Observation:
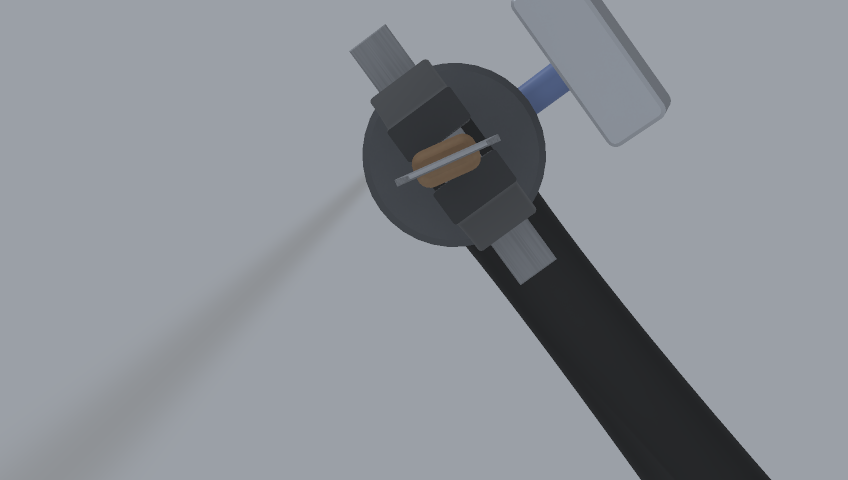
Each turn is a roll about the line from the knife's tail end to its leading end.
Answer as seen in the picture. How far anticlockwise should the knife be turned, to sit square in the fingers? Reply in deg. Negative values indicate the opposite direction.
12
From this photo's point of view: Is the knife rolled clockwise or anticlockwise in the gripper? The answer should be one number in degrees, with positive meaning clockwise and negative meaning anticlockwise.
12
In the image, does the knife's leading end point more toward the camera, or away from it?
toward
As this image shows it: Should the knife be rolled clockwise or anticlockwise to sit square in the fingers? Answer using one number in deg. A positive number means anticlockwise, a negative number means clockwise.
12
